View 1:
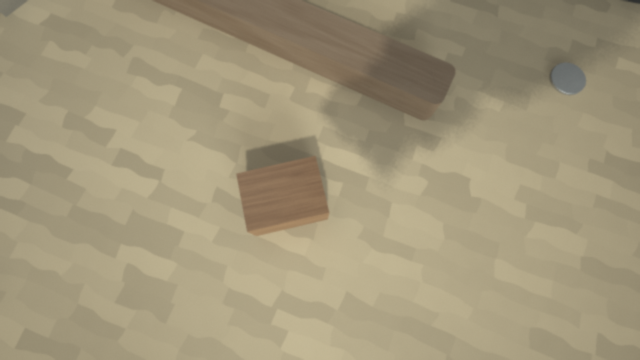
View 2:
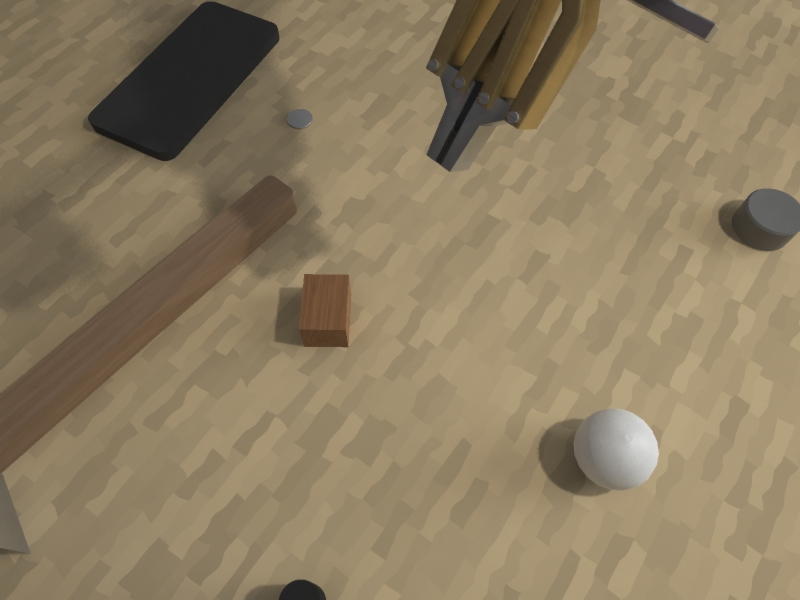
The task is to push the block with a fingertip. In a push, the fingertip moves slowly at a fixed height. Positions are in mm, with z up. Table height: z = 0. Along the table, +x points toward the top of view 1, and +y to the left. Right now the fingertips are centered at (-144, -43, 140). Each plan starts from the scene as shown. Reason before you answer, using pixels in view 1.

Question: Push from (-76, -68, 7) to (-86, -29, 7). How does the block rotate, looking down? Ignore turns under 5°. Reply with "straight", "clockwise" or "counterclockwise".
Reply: Center of mass: (284, 197)
Path: (385, 190) to (310, 207)
Looking along the push, its line passes 7 mm left of the center of mass.
Pushing on the left turns it clockwise.
Answer: clockwise

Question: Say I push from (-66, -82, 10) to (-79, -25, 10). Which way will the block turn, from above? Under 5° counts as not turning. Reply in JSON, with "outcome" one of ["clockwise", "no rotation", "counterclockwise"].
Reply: Center of mass: (284, 197)
Path: (412, 169) to (303, 194)
The line of the push goes through the center of mass.
That leaves almost no lever to turn it.
Answer: {"outcome": "no rotation"}

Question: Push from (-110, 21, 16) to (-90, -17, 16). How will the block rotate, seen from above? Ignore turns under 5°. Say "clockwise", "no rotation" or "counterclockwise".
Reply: Center of mass: (284, 197)
Path: (205, 255) to (286, 212)
Looking along the push, its line passes 8 mm right of the center of mass.
Pushing on the right turns it counterclockwise.
Answer: counterclockwise

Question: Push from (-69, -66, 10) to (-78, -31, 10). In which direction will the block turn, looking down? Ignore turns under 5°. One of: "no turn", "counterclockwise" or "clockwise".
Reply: Center of mass: (284, 197)
Path: (382, 175) to (314, 191)
The line of the push goes through the center of mass.
That leaves almost no lever to turn it.
Answer: no turn
